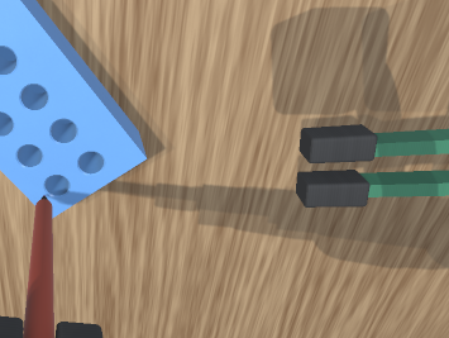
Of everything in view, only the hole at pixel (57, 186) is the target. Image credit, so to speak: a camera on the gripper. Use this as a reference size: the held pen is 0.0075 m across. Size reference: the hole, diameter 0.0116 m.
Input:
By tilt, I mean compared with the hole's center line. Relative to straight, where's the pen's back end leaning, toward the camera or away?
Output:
It's leaning toward the camera.
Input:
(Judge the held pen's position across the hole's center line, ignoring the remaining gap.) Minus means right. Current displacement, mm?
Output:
5.6 mm
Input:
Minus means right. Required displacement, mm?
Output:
-5.6 mm
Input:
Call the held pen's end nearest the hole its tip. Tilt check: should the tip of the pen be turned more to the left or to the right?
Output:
right
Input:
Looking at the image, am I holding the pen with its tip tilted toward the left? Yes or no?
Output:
Yes
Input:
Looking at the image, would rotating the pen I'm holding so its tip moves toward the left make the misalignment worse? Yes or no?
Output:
Yes
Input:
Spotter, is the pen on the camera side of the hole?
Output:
No
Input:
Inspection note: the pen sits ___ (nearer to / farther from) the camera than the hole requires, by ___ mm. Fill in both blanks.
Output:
Farther from, 5.2 mm
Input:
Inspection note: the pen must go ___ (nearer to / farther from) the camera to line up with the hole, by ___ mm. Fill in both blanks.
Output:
Nearer to, 5.2 mm
